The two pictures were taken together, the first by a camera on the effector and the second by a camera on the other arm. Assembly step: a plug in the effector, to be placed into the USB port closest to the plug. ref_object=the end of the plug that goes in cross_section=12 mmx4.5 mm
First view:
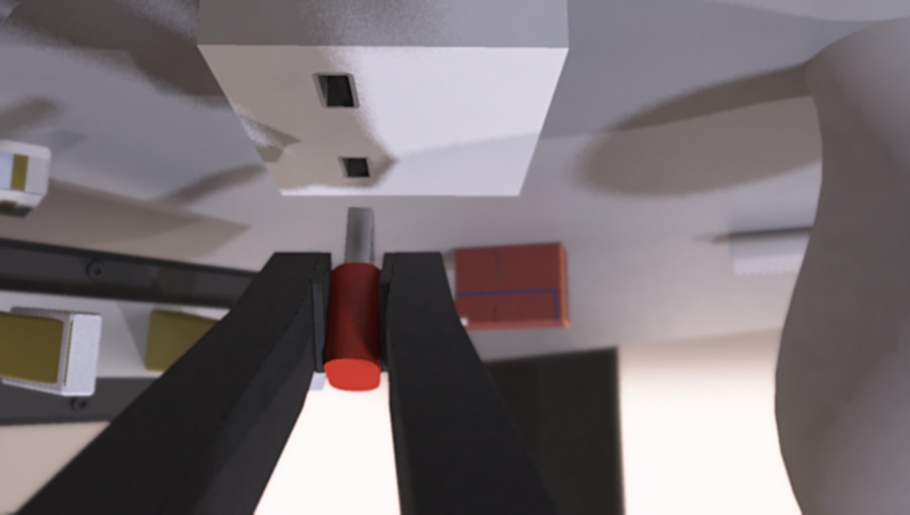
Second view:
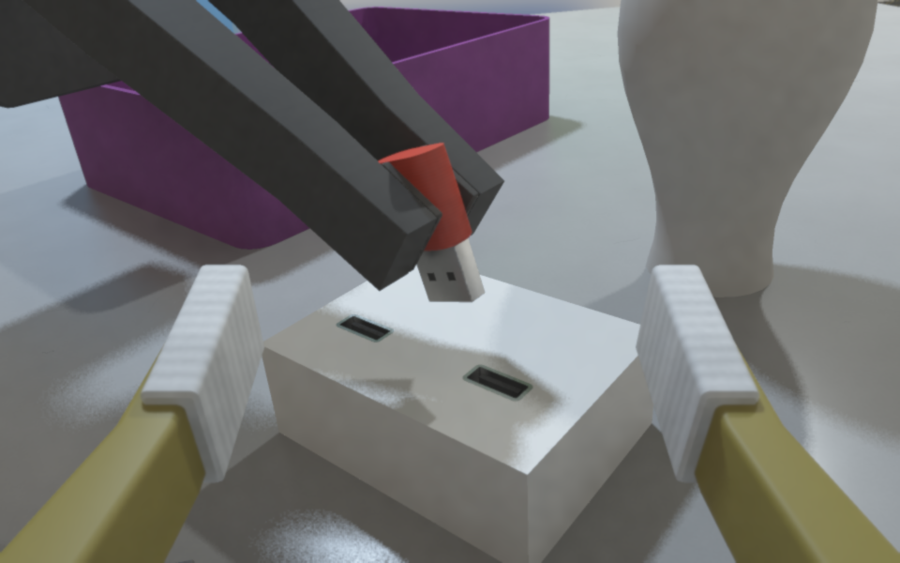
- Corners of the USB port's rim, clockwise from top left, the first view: x=341, y=157, x=366, y=157, x=370, y=177, x=347, y=177
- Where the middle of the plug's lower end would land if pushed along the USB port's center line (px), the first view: x=364, y=148
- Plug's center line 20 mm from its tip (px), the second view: x=426, y=204
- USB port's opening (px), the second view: x=497, y=382
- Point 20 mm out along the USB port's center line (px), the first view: x=354, y=264
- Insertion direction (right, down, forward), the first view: [-0.01, -0.97, 0.23]
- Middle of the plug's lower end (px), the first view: x=362, y=224
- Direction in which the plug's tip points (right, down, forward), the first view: [0.00, -0.86, 0.51]
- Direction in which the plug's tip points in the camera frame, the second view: [0.30, 0.91, 0.29]
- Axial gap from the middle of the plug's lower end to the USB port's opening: 0.0149 m
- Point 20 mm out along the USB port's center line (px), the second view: x=494, y=295

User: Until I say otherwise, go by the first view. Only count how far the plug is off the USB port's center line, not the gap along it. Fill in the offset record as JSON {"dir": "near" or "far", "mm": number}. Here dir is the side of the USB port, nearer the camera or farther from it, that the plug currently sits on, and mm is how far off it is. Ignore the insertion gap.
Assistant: {"dir": "near", "mm": 11.1}

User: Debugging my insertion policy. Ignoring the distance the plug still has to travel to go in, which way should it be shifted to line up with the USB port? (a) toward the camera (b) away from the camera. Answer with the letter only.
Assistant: b
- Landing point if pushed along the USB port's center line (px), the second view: x=461, y=359
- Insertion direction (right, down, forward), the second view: [0.06, 0.88, 0.48]

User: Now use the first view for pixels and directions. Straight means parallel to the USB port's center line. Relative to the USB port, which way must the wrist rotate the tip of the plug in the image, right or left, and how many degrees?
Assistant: Left, 2.2 degrees

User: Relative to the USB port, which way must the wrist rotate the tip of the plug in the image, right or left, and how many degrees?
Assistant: Left, 2.2 degrees
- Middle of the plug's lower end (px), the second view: x=456, y=297
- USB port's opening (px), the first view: x=356, y=167
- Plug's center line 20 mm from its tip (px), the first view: x=356, y=321
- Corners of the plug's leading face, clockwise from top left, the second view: x=428, y=302, x=442, y=293, x=486, y=292, x=472, y=303

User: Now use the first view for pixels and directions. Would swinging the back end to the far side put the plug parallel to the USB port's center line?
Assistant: Yes

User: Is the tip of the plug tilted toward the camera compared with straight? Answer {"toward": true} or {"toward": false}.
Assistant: {"toward": false}
